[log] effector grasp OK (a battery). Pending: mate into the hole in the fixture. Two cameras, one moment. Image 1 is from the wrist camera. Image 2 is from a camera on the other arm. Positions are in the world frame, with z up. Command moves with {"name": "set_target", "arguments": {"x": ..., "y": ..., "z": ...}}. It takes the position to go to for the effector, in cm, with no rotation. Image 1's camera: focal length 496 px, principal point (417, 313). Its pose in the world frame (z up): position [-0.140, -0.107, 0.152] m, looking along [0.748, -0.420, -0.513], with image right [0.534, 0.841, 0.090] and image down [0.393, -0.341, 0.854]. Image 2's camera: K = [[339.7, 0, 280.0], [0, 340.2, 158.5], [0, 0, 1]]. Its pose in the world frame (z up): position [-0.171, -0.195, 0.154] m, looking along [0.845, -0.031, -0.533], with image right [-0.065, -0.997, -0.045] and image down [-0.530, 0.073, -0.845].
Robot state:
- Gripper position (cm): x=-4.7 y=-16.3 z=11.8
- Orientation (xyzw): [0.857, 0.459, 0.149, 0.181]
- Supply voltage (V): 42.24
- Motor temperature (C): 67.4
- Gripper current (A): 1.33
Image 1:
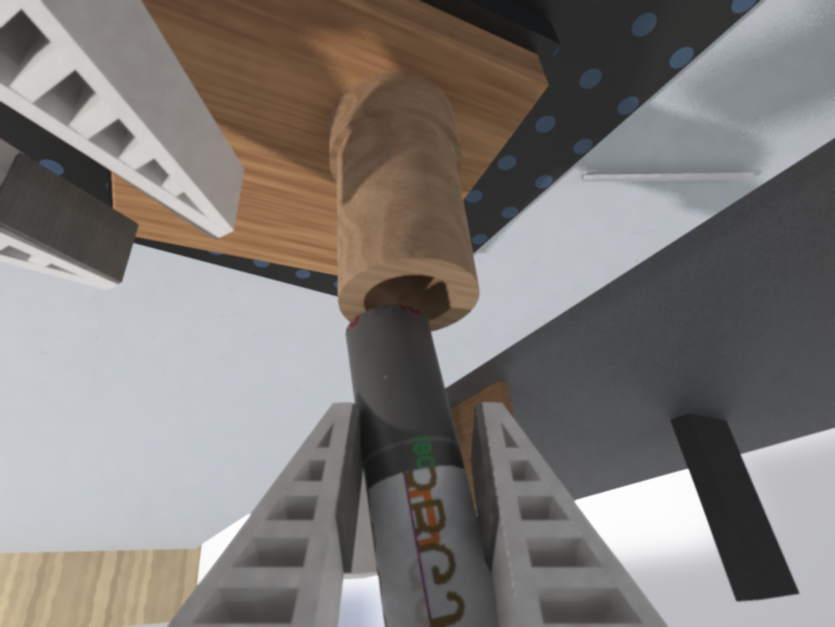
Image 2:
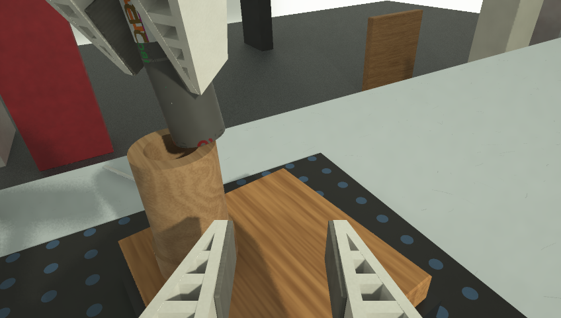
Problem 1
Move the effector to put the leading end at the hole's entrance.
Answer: {"name": "set_target", "arguments": {"x": -5.2, "y": -15.3, "z": 11.7}}
